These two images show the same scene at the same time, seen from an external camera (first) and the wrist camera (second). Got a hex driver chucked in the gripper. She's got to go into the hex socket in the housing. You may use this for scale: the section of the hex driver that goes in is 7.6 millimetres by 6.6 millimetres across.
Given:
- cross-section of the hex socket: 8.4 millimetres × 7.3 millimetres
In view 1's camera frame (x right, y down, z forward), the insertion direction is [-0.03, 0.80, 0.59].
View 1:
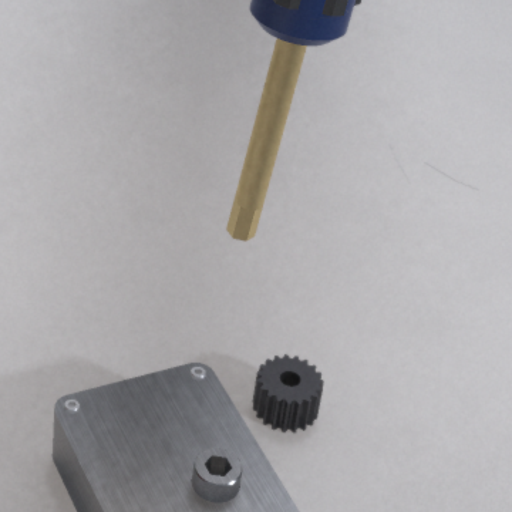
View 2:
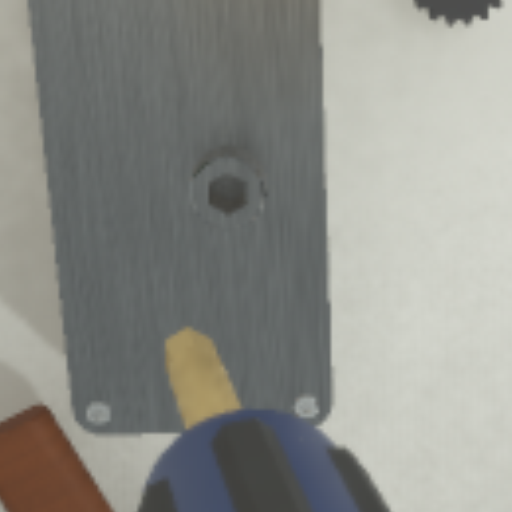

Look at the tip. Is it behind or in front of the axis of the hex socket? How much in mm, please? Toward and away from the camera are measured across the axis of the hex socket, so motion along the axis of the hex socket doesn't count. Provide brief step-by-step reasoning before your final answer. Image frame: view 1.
View 1: tip at (240, 234), hex socket at (218, 465)
View 2: tip at (188, 351), hex socket at (227, 193)
Let g be the gap along the axis, d the offset away from view 1's camera, and s the offset to the right in view 1
s ≈ -2.8 mm
In view 1 it looks 58.9 mm out along the axis: 0.65 g + 0.76 d = 58.9
In view 2 it looks 22.8 mm out along the axis: 0.29 g - 0.9 d + 0.31 s = 22.8
Solving: g = 88.2 mm, d = 2.1 mm
Answer: Behind, 2.1 mm

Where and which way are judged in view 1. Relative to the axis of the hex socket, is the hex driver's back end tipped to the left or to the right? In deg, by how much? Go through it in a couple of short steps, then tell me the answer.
Tip at (240, 234)
50 mm back along its center line: (285, 64)
If it were straight, that would be at (261, 78)
The difference has a component of 22.3 px to the right
At about 4.16 px/mm, that's 22.3 / 4.16 = 5.4 mm
Its back end leans asin(5.4 / 50) = 6° that way, so its tip points to the left
Answer: Right, 6 deg

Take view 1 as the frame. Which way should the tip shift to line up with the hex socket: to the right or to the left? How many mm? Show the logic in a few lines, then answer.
Tip at (240, 234), hex socket at (218, 465)
Gap along the axis ≈ 87.7 mm
Pushed straight in, it lands at (209, 458)
Its miss has a component of 9.8 px to the left
Scale that way ≈ 3.45 px/mm
Offset = 9.8 / 3.45 = 2.8 mm
Answer: Right, 2.8 mm

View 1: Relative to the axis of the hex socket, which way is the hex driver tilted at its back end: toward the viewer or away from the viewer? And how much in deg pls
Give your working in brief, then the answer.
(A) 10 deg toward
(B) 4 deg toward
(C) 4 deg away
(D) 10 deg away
Tip at (240, 234)
50 mm back along its center line: (285, 64)
If it were straight, that would be at (261, 78)
The difference has a component of 19.9 px away from the viewer
At about 2.35 px/mm, that's 19.9 / 2.35 = 8.5 mm
Its back end leans asin(8.5 / 50) = 10° that way, so its tip points toward the viewer
Answer: D

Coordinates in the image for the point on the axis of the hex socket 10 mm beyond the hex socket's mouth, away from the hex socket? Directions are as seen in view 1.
(221, 443)

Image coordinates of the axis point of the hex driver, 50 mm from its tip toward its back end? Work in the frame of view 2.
(234, 472)

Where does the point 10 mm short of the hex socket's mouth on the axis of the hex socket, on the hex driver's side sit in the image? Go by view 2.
(224, 209)

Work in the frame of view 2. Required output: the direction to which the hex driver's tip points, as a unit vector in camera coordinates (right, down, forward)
[-0.18, -0.37, 0.91]

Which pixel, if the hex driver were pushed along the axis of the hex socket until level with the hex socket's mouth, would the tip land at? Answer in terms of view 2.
(219, 177)

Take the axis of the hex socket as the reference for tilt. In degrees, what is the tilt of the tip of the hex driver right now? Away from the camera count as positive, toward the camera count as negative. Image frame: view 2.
+7°

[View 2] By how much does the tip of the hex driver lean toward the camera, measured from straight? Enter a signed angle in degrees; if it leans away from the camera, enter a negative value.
-7°
